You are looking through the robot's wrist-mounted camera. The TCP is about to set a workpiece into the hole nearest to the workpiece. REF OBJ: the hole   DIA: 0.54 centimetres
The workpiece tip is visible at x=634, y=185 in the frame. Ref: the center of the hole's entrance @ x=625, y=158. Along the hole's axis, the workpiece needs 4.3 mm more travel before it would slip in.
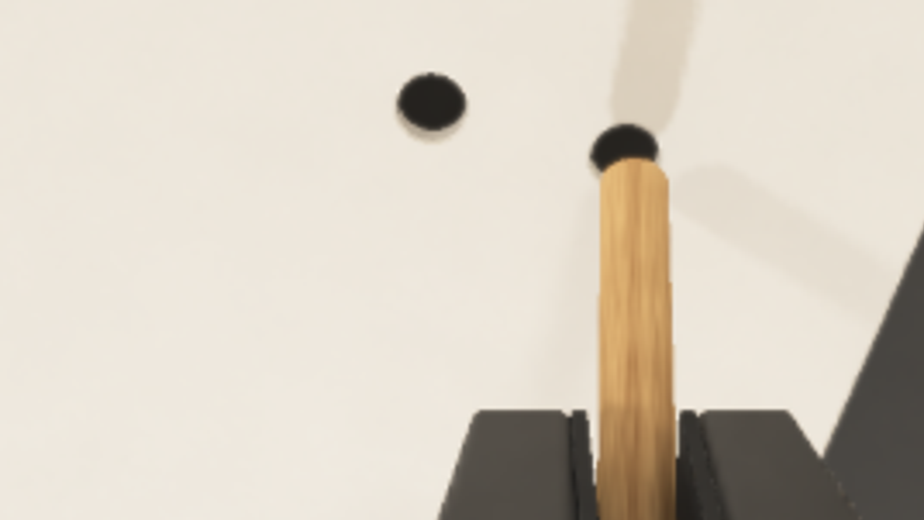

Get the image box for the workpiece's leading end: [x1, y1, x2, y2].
[600, 158, 668, 210]

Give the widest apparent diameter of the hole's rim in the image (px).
70

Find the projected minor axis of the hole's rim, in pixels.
64

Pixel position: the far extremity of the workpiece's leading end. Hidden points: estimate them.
x=639, y=210

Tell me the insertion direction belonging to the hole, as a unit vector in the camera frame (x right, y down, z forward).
[0.00, -0.54, 0.84]

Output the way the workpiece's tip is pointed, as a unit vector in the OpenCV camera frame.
[0.04, -0.75, 0.65]

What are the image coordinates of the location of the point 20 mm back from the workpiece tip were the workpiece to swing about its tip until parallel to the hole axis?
x=653, y=311

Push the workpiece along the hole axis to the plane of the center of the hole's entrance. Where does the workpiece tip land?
x=630, y=162

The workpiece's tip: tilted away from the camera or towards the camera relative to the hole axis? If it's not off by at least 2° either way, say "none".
towards

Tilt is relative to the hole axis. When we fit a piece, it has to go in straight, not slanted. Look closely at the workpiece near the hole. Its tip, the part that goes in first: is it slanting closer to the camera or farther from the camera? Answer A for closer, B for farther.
A

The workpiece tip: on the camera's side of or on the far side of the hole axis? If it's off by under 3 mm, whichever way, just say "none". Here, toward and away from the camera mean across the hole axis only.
none

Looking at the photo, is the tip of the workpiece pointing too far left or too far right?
It's pointing too far right.
